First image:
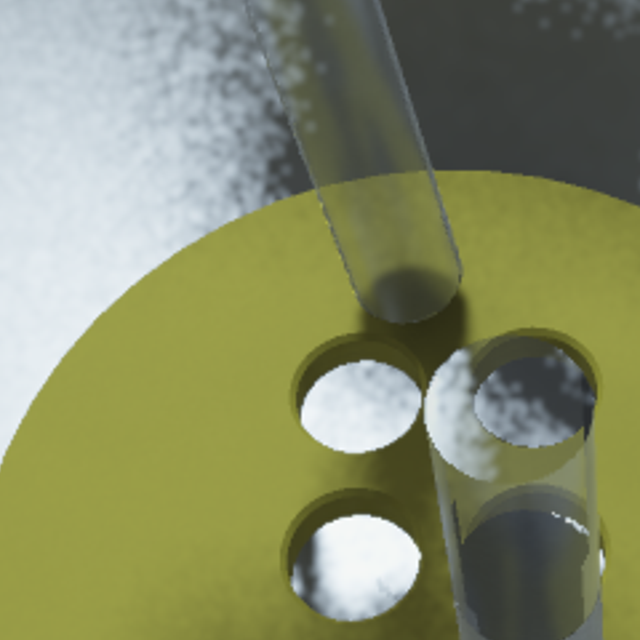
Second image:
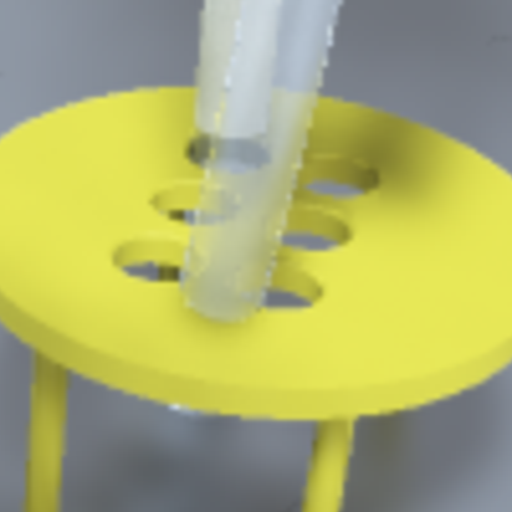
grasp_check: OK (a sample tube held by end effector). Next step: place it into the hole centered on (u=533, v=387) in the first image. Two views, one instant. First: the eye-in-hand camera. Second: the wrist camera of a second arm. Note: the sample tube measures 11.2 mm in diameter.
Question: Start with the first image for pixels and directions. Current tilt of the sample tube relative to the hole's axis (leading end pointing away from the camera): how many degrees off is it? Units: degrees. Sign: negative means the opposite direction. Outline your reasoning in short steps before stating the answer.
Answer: Leading end at [409, 281]
30 mm back along its center line: [341, 85]
If it were straight, that would be at [381, 99]
The difference has a component of 20.4 px further from the camera
At about 8.7 px/mm, that's 20.4 / 8.7 = 2.3 mm
Its upper end leans asin(2.3 / 30) = 4° that way, so its leading end points nearer to the camera
Final answer: -4
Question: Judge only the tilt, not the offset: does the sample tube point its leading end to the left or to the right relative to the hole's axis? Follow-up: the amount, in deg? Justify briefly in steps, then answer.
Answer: Leading end at [409, 281]
30 mm back along its center line: [341, 85]
If it were straight, that would be at [381, 99]
The difference has a component of 38.6 px to the left
At about 11.1 px/mm, that's 38.6 / 11.1 = 3.5 mm
Its upper end leans asin(3.5 / 30) = 7° that way, so its leading end points to the right
Final answer: 7 degrees right
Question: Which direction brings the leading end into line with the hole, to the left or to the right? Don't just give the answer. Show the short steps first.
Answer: Leading end at [409, 281], hole at [533, 387]
Gap along the axis ≈ 2.7 mm
Pushed straight in, it lands at [412, 296]
Its miss has a component of 109.0 px to the left
Scale that way ≈ 10.04 px/mm
Offset = 109.0 / 10.04 = 10.9 mm
Final answer: Right
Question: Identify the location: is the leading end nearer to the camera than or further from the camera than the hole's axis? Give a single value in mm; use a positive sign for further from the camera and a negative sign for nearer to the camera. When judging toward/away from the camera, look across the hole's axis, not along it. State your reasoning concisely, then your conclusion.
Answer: The first image: leading end at [409, 281], hole at [533, 387]
The second image: leading end at [220, 297], hole at [158, 256]
Let g be the gap along the axis, d the offset away from the first image's camera, and s the offset to the right in the first image
s ≈ -10.9 mm
In the first image it looks 11.3 mm out along the axis: 0.5 g + 0.86 d + 0.05 s = 11.3
In the second image it looks -4.7 mm out along the axis: 0.86 g - 0.5 d + 0.09 s = -4.7
Solving: g = 2.8 mm, d = 12.2 mm
Final answer: +12.2
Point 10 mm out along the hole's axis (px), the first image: [528, 333]
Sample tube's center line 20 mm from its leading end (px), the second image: [251, 172]
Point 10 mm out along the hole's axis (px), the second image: [163, 193]
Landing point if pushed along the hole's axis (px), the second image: [218, 314]
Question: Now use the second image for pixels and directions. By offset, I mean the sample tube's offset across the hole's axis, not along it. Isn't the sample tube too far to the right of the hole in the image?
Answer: Yes
